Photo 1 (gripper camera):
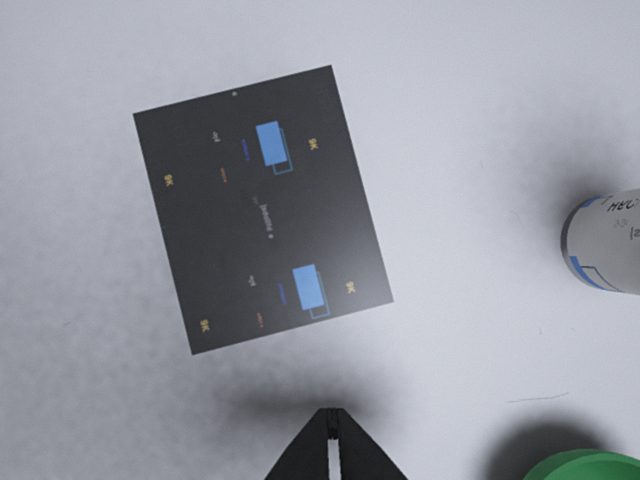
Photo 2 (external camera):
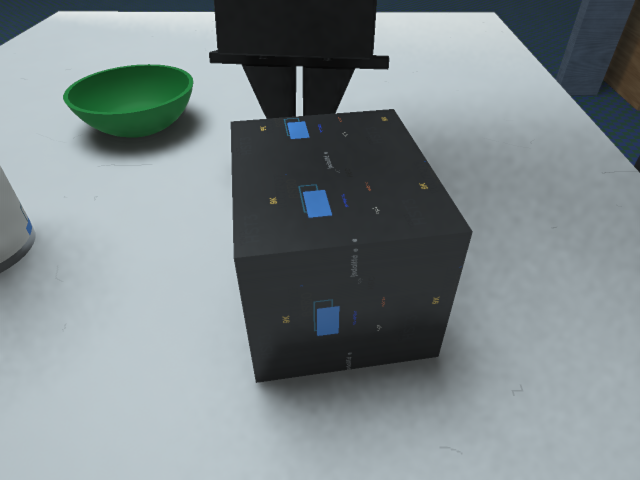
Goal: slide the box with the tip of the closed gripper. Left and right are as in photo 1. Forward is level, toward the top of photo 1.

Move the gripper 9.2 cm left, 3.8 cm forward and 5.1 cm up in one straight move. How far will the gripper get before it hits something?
All the way

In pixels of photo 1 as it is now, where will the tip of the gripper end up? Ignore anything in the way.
(77, 376)

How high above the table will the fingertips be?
6.2 cm

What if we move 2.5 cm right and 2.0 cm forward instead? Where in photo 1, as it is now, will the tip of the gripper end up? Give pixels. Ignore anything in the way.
(380, 371)
